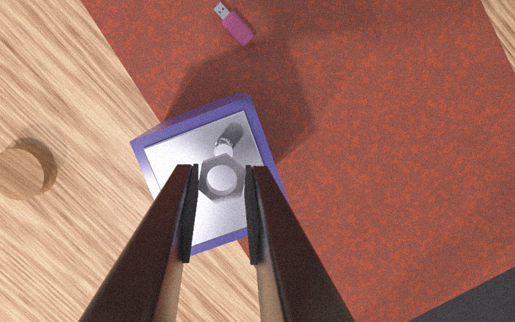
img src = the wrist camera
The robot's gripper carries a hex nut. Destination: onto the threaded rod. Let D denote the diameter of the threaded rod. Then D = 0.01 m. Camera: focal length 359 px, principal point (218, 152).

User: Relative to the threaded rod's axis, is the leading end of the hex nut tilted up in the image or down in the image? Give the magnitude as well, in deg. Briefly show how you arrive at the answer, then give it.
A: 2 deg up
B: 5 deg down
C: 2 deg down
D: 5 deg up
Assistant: Leading end at (221, 176)
10 mm back along its center line: (221, 181)
If it were straight, that would be at (221, 183)
The difference has a component of 2.5 px up in the image
At about 2.76 px/mm, that's 2.5 / 2.76 = 0.9 mm
Its tail end leans asin(0.9 / 10) = 5° that way, so its leading end points down in the image
Final answer: B
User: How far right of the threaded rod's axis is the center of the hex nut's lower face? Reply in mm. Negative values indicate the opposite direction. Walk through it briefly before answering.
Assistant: Leading end at (221, 176), threaded rod at (223, 153)
Gap along the axis ≈ 44.1 mm
Pushed straight on, it lands at (222, 154)
Its miss has a component of 1.7 px left
Scale that way ≈ 2.01 px/mm
Offset = 1.7 / 2.01 = 0.8 mm
Final answer: -0.8
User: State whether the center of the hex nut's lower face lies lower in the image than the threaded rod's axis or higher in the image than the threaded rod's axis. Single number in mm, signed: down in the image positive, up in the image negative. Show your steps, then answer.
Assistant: Leading end at (221, 176), threaded rod at (223, 153)
Gap along the axis ≈ 44.1 mm
Pushed straight on, it lands at (222, 154)
Its miss has a component of 1.1 px down in the image
Scale that way ≈ 1.97 px/mm
Offset = 1.1 / 1.97 = 0.6 mm
Final answer: 0.6
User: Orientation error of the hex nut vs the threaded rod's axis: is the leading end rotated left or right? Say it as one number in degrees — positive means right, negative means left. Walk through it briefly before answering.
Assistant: Leading end at (221, 176)
10 mm back along its center line: (221, 181)
If it were straight, that would be at (221, 183)
The difference has a component of 0.0 px right
At about 2.85 px/mm, that's 0.0 / 2.85 = 0.0 mm
Its tail end leans asin(0.0 / 10) = 0° that way
Final answer: 0
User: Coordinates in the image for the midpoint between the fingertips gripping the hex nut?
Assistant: (221, 179)
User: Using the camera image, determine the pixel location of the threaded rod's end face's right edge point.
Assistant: (233, 153)
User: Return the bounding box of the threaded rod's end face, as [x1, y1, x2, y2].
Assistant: [214, 143, 233, 162]
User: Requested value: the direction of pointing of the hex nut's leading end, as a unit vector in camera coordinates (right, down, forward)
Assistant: [0.01, -0.09, 1.00]
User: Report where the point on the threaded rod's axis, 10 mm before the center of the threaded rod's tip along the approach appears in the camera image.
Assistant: (223, 157)
